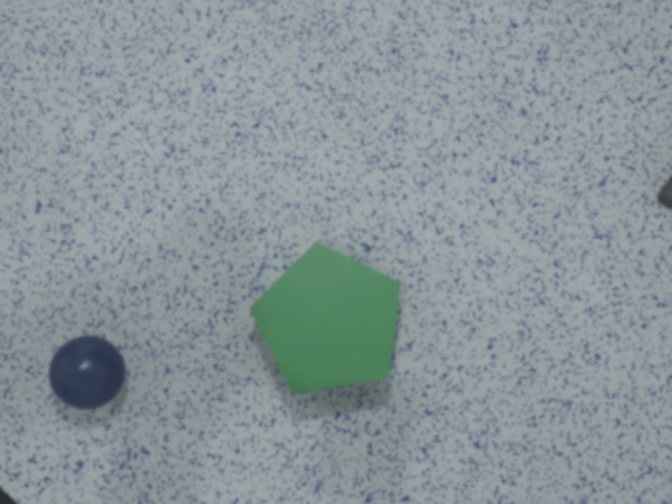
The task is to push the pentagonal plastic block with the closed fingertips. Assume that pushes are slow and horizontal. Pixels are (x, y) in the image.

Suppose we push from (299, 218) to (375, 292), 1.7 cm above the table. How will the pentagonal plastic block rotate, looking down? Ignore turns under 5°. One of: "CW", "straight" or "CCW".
CW
